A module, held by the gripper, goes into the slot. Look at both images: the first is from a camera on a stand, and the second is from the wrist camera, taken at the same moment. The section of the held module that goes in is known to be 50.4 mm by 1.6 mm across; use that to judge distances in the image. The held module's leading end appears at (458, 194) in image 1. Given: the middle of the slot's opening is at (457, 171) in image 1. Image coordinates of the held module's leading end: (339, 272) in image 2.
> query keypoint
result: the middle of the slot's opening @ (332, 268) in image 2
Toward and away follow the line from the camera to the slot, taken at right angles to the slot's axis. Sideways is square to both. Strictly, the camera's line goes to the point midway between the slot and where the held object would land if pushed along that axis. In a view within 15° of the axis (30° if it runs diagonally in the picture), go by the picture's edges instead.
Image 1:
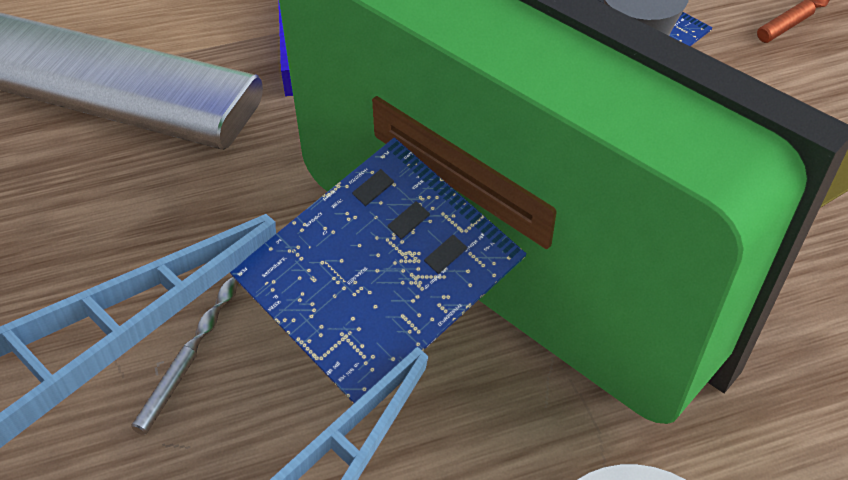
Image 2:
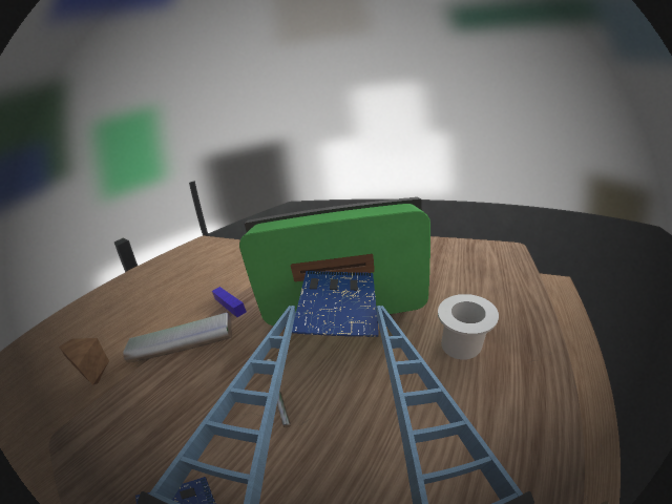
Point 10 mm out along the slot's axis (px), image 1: (432, 191)
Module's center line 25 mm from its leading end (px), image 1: (390, 253)
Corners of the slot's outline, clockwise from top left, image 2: (300, 271), (365, 263), (365, 265), (300, 273)
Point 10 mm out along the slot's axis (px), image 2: (332, 274)
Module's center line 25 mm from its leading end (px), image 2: (337, 295)
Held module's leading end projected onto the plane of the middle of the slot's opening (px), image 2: (339, 269)
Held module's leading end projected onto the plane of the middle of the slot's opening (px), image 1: (471, 184)
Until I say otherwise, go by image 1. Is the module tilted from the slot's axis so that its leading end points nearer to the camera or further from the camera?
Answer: Nearer
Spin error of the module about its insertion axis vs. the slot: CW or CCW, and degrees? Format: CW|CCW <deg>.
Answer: CW 8
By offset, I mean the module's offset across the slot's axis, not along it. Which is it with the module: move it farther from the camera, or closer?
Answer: Move it farther from the camera, 1.3 mm.
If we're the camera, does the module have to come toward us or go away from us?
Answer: away from us
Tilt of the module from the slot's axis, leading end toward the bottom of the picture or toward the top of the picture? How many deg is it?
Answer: Up, 1°
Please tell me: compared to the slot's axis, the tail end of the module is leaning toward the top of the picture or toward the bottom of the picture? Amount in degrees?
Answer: Down, 1°
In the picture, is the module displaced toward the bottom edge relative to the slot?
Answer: Yes
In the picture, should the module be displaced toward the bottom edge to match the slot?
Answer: No
